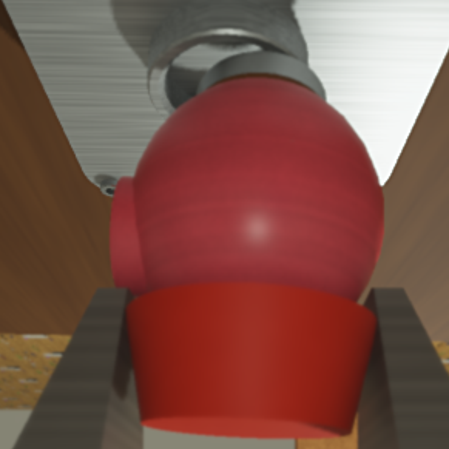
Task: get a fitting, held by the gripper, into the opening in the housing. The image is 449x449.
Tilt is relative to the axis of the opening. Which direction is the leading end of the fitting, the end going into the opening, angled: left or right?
right
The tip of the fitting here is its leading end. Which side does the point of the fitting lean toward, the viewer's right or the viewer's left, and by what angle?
The viewer's right, 3°
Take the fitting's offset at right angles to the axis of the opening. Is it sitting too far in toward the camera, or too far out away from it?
Too far in toward the camera
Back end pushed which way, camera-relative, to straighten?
Toward the camera.
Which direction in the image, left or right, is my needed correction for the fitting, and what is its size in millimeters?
Left, 5.8 mm
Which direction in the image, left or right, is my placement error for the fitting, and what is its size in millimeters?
Right, 5.8 mm
